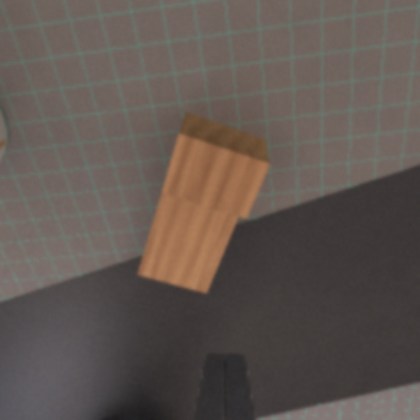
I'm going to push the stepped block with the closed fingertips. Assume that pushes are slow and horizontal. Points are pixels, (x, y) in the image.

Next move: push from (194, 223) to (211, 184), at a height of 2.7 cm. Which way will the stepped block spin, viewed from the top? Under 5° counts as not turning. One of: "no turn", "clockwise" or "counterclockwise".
no turn

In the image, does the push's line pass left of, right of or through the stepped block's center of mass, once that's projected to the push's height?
Through it

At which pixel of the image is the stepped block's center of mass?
(203, 198)

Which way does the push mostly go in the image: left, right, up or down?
up
